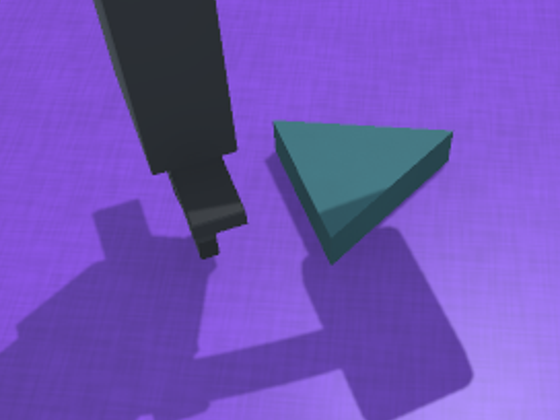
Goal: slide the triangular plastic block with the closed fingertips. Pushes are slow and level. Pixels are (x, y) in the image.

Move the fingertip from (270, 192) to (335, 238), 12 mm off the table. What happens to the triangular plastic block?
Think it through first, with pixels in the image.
In the image, it goes mostly right.
The center of mass is at (352, 175). Projected to the push's height, it's at (352, 169).
The push's line passes below the center of mass.
Pushing right, below the center of mass, turns it counterclockwise.
Answer: It slides, and turns counterclockwise by about 10° (seen from above).
